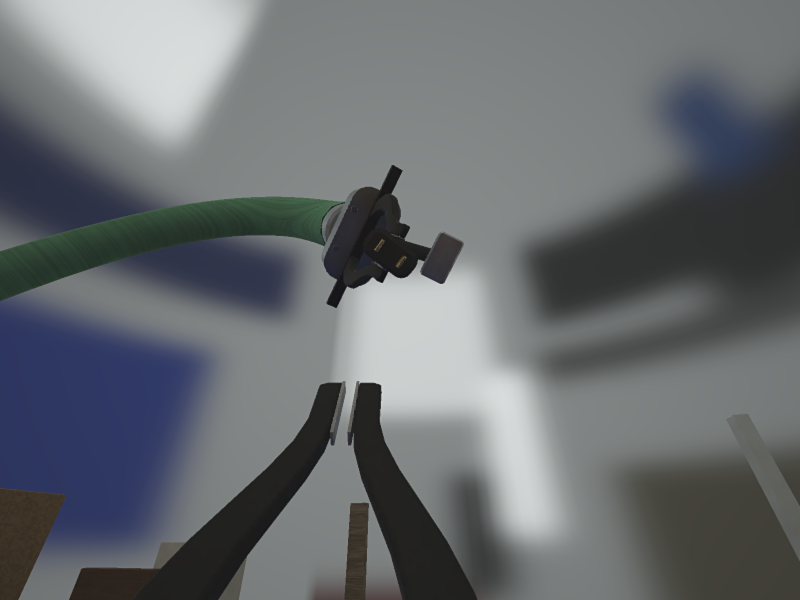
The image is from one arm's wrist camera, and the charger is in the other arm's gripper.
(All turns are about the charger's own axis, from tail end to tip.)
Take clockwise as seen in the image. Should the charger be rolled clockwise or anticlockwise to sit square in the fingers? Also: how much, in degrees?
11° anticlockwise
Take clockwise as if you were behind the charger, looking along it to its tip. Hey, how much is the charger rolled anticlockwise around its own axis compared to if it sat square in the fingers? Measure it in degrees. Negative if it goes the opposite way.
11
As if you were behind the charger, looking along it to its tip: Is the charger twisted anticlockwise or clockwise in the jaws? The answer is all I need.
anticlockwise
